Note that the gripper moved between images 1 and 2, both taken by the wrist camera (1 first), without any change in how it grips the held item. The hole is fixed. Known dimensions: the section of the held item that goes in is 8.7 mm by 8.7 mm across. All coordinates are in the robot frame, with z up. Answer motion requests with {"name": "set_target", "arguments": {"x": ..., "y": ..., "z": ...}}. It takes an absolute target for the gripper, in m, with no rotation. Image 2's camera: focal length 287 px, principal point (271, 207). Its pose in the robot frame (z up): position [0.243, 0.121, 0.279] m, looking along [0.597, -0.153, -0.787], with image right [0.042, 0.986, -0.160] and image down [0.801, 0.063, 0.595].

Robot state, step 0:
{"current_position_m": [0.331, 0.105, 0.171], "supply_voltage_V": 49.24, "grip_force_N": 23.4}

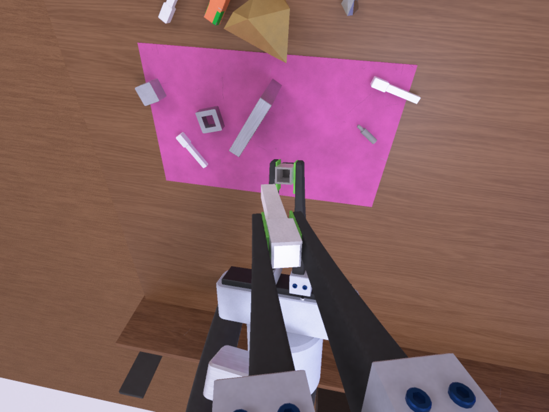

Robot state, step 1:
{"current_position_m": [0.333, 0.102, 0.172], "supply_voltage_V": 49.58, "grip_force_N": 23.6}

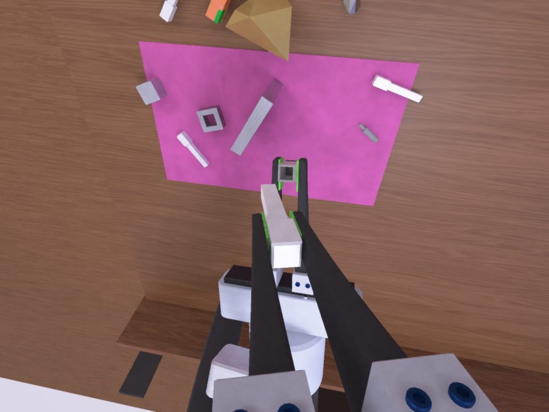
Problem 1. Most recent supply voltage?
49.58 V
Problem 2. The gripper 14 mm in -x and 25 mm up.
{"name": "set_target", "arguments": {"x": 0.319, "y": 0.102, "z": 0.197}}
